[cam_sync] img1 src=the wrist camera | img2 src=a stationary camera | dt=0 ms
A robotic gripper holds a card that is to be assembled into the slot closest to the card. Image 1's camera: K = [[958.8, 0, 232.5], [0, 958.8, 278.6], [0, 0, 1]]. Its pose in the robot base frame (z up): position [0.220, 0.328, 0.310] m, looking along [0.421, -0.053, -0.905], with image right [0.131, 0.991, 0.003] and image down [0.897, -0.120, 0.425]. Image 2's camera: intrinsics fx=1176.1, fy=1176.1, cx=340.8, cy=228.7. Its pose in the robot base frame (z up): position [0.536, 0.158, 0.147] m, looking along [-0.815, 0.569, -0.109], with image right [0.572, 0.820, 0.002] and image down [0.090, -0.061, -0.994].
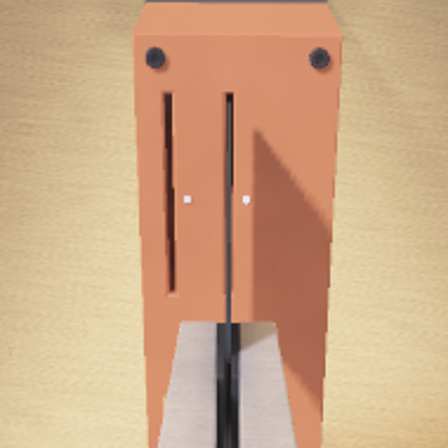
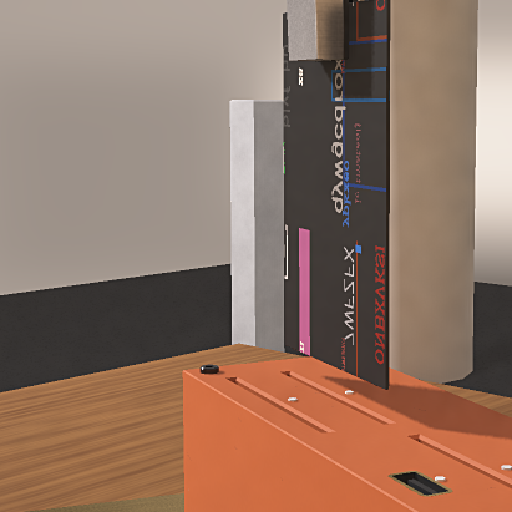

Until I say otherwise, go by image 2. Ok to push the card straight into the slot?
Yes. It's lined up and straight, so push it straight in.
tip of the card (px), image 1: (229, 207)
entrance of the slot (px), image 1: (229, 199)
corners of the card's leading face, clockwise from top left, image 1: (227, 107), (231, 107), (230, 299), (227, 299)
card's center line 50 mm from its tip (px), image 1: (228, 295)
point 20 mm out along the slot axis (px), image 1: (229, 228)
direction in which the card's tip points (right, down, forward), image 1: [0.00, -0.42, 0.91]
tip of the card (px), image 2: (332, 365)
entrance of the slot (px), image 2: (333, 395)
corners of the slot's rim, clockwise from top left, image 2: (283, 372), (290, 372), (391, 421), (383, 422)
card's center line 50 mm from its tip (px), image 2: (332, 159)
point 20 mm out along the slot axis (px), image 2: (333, 314)
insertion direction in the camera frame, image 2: [0.00, 0.99, 0.11]
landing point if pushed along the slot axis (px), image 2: (332, 394)
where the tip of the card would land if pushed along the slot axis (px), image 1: (229, 197)
